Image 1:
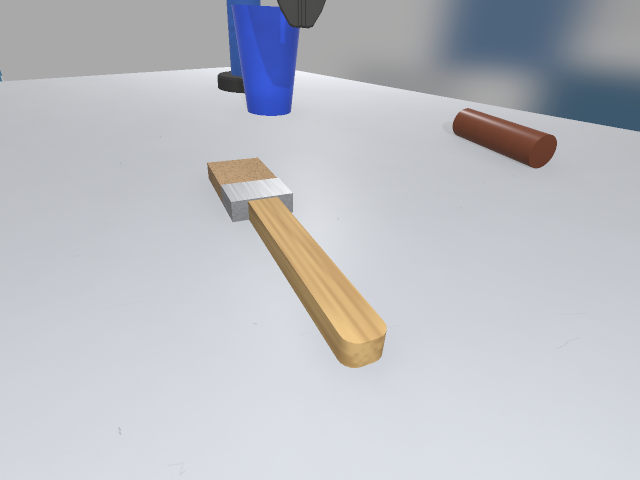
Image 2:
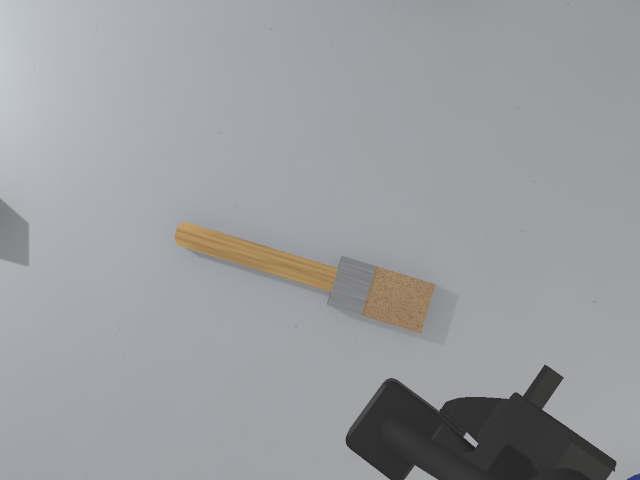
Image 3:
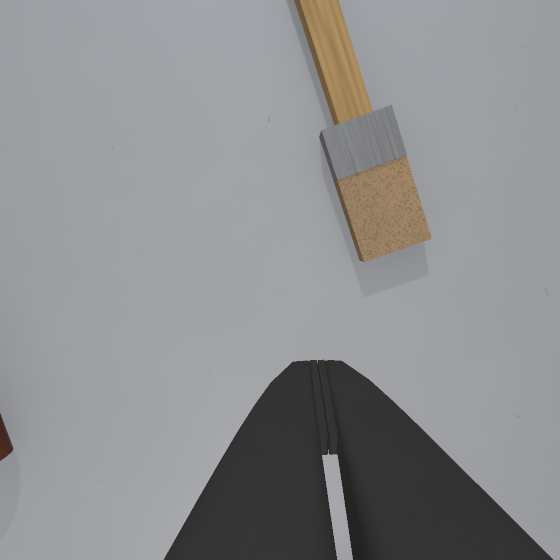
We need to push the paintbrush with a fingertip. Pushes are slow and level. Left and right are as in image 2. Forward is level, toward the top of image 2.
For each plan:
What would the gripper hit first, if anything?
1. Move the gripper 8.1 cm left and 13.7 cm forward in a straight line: Nothing
